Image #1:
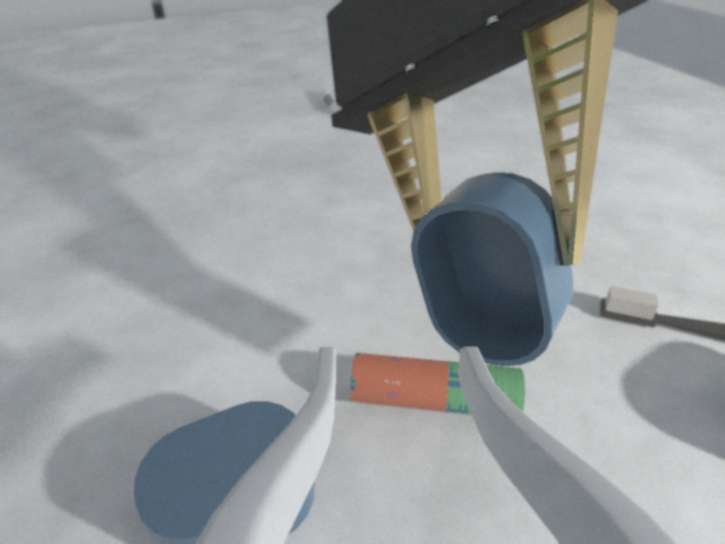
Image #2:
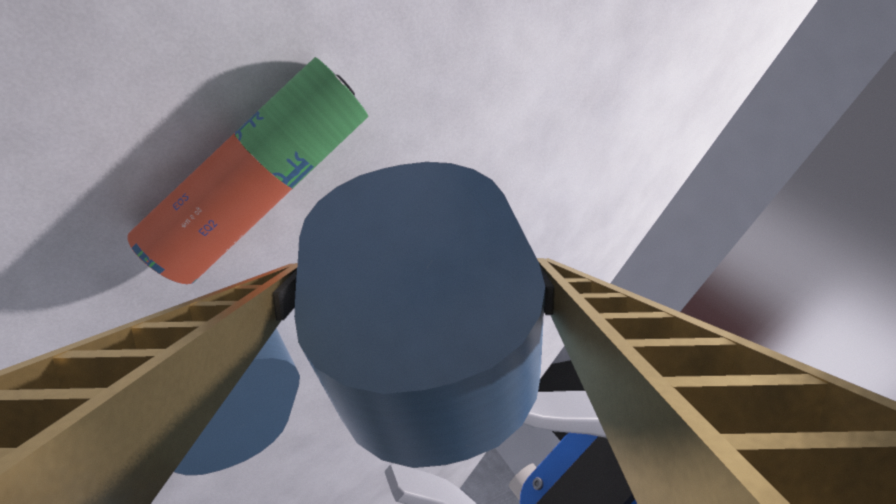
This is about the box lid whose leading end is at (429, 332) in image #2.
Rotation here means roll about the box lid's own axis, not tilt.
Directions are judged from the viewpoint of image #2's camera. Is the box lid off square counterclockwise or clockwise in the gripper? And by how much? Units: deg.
Counterclockwise, 11 degrees

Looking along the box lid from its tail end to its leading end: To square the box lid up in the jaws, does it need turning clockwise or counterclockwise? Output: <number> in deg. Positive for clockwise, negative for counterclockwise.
11

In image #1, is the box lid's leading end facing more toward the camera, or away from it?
Toward

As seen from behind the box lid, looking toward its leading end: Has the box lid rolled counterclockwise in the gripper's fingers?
Yes

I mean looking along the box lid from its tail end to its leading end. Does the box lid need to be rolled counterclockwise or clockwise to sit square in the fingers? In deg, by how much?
Clockwise, 11 degrees
